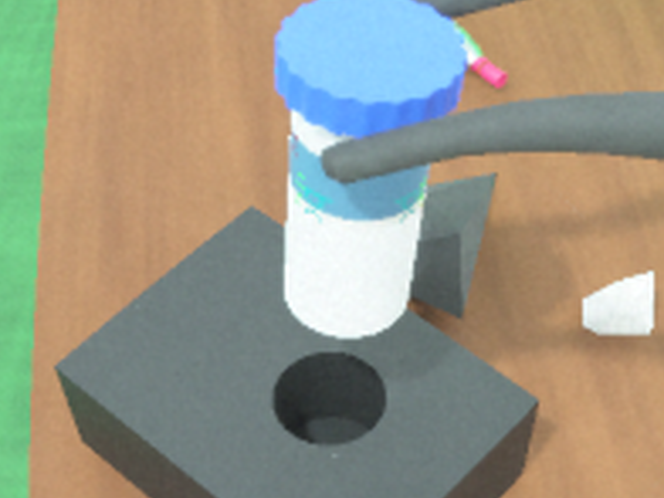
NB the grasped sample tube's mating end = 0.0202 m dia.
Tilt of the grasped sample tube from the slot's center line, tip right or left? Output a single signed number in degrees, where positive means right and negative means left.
-4

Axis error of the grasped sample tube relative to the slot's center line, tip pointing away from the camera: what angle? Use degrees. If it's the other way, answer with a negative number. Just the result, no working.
-2

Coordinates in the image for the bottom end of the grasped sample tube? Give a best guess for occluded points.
x=346, y=293

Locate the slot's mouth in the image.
x=329, y=397

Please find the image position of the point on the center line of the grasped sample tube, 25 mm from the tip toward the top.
x=357, y=184

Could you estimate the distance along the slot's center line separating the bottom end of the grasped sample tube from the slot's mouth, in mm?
30.7

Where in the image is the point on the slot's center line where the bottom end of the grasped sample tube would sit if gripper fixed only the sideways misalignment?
x=325, y=292

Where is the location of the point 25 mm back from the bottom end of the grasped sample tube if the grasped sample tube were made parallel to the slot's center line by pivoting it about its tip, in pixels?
x=344, y=187
